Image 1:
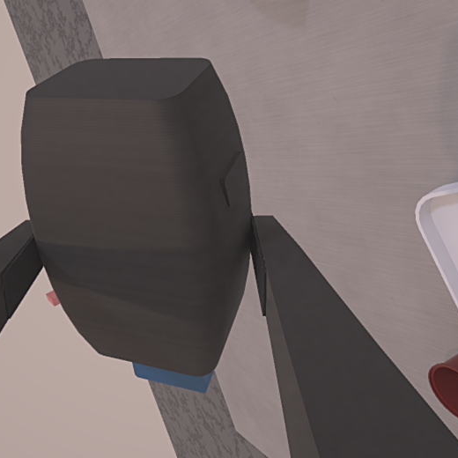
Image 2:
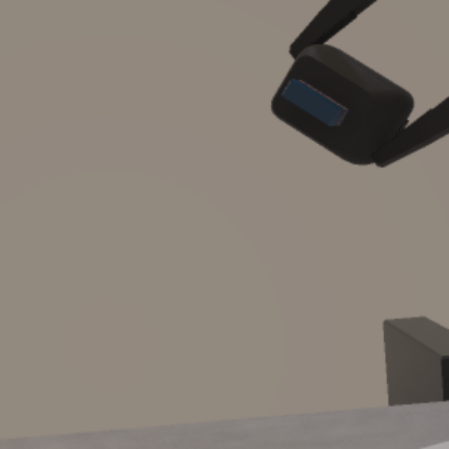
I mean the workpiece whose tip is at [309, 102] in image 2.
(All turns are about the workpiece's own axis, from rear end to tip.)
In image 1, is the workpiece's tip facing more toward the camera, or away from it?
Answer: away
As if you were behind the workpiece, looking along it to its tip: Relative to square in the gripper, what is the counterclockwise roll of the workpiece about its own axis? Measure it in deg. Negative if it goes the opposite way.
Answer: -19
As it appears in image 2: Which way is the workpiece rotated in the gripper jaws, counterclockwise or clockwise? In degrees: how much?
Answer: counterclockwise, 19°
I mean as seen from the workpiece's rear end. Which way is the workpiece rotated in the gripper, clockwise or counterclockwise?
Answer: clockwise
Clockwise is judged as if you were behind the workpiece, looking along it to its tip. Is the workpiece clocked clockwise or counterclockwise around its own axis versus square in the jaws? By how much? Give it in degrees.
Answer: clockwise, 19°
